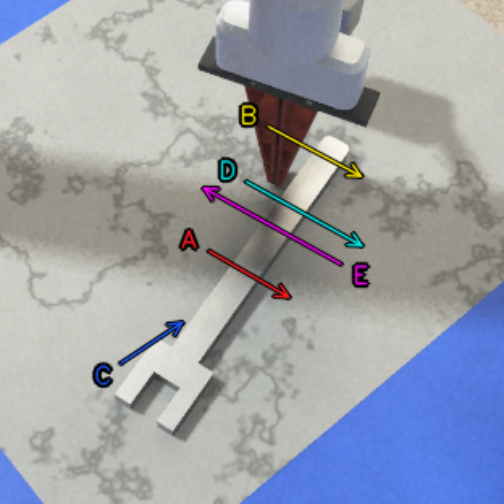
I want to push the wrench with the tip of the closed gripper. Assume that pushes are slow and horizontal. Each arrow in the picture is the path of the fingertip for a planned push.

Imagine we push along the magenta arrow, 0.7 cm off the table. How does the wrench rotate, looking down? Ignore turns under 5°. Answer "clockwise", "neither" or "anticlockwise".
anticlockwise
